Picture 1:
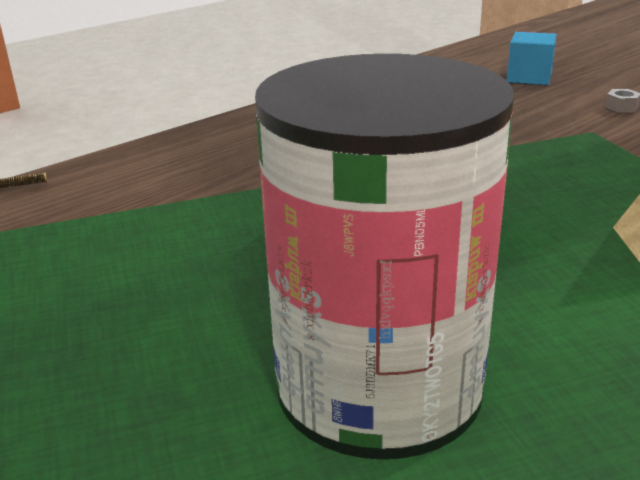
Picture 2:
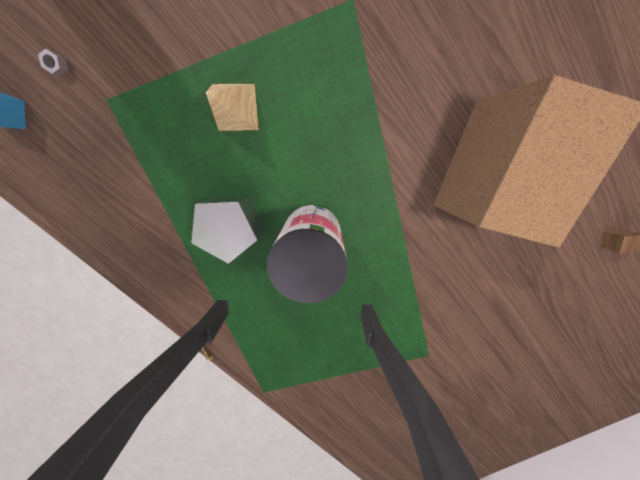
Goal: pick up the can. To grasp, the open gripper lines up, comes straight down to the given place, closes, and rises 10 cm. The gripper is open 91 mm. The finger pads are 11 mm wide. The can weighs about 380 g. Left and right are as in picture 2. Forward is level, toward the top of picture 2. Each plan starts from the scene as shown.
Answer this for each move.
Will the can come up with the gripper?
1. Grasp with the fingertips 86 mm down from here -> Yes.
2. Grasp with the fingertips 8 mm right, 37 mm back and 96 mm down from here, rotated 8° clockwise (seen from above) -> No.
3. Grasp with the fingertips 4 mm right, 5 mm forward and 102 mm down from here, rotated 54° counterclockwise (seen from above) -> Yes.
